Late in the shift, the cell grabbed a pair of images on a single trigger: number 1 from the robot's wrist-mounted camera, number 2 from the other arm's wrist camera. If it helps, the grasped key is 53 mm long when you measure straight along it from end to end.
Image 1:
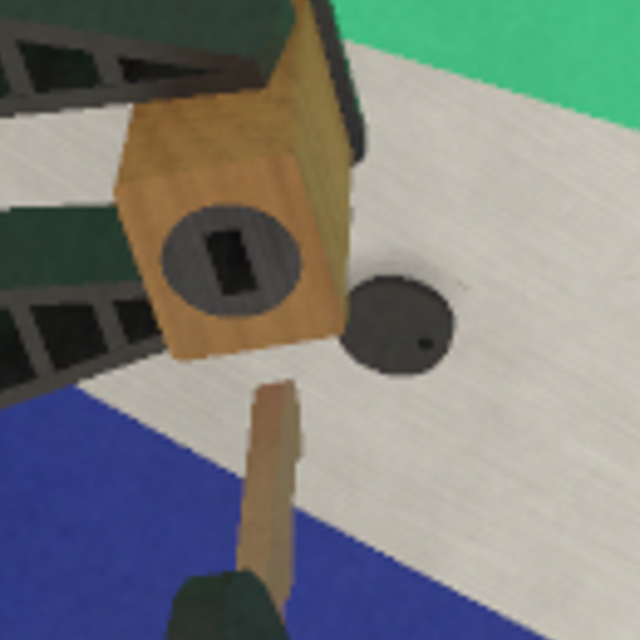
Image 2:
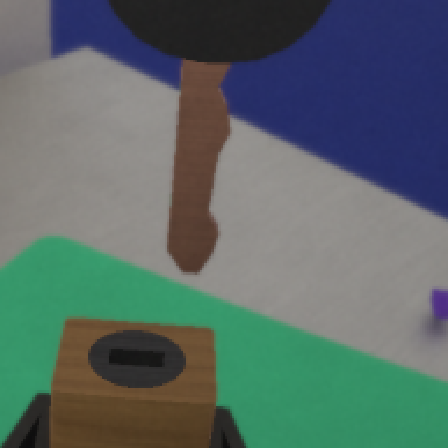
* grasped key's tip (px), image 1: (280, 390)
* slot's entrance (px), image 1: (231, 262)
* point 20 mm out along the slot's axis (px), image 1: (212, 414)
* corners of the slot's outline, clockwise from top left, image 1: (202, 233), (239, 227), (259, 290), (223, 296)
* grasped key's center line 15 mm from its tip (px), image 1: (270, 516)
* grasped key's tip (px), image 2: (190, 268)
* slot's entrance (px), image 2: (136, 358)
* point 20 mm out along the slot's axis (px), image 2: (148, 217)
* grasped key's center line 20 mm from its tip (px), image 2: (205, 115)
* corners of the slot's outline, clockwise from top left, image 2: (110, 348), (164, 352), (164, 368), (108, 363)
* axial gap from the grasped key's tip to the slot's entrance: 11 mm
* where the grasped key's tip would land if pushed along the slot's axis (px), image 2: (181, 344)
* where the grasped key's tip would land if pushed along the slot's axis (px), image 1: (287, 305)
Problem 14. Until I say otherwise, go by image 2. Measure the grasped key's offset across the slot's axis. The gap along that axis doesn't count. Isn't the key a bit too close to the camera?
No
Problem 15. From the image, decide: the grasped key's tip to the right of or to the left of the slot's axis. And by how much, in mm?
5 mm right
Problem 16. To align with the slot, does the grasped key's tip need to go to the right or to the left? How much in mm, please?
5 mm left
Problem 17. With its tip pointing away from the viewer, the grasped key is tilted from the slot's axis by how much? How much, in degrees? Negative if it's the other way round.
0
